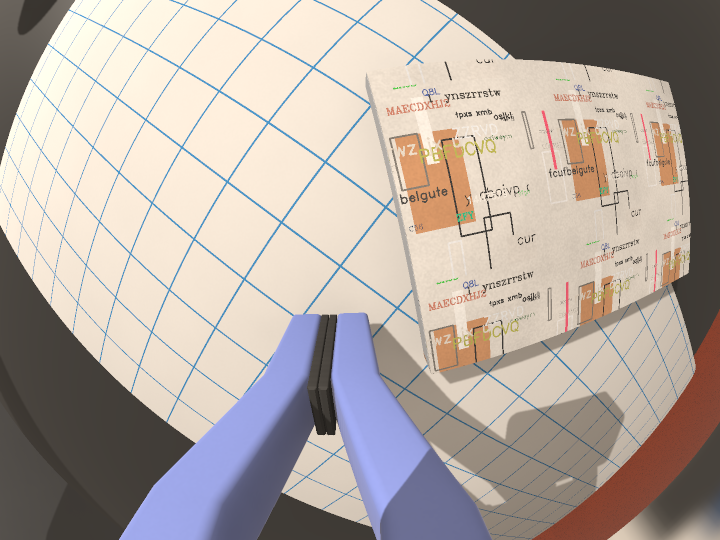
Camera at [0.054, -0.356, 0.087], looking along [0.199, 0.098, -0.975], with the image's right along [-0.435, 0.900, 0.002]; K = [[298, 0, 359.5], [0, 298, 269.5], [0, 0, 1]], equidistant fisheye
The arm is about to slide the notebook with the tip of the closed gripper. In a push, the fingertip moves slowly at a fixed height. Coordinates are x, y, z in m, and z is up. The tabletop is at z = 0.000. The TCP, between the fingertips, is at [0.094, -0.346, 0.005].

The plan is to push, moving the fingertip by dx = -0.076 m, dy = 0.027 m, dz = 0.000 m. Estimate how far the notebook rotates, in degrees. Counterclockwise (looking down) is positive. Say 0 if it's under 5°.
-15
